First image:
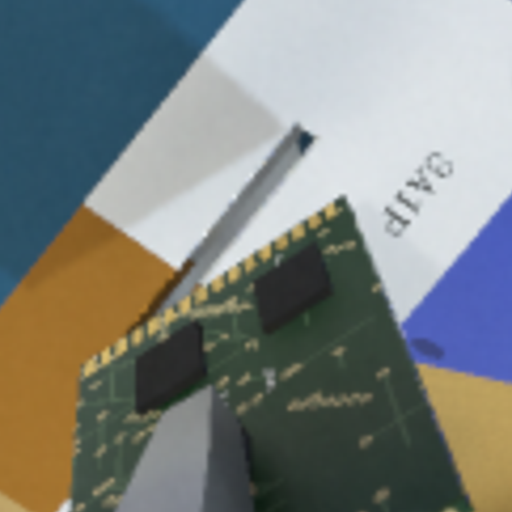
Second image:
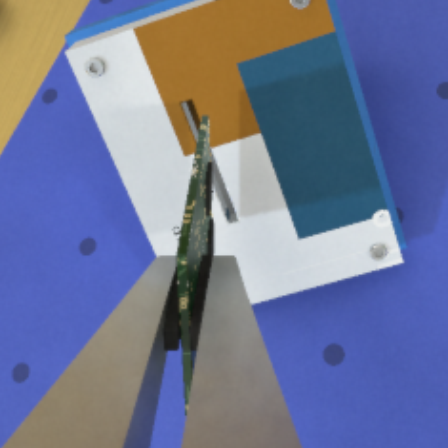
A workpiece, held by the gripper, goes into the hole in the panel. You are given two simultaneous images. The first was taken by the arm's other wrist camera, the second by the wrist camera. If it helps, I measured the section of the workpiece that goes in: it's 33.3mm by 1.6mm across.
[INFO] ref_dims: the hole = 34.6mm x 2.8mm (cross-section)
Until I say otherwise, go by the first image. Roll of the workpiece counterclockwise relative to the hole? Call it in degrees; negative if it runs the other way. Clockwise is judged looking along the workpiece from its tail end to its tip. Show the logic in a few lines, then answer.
Across its tip, its midline runs from (84, 371) to (347, 199)
Matched to the hole, that would run from (119, 405) to (313, 163)
So it's rolled about 19° clockwise
Answer: -19
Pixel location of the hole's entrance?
(210, 250)
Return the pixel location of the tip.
(215, 285)
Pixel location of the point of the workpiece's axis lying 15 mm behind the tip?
(223, 343)
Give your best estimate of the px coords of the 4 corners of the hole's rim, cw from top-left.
(296, 124), (316, 139), (126, 372), (106, 358)
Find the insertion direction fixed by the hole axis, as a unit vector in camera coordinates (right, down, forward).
[-0.07, -0.23, 0.97]
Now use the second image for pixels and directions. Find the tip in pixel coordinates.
(207, 180)
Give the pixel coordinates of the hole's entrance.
(210, 164)
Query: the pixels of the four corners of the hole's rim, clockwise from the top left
(180, 103), (191, 99), (238, 221), (228, 224)
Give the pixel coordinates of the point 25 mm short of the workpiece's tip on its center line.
(201, 230)
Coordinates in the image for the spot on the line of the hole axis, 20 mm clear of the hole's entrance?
(203, 197)
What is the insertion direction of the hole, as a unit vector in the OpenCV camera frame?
[0.02, -0.42, 0.91]
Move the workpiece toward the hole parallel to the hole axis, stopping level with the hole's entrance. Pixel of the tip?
(211, 165)
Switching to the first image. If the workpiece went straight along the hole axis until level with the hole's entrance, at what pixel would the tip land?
(211, 249)
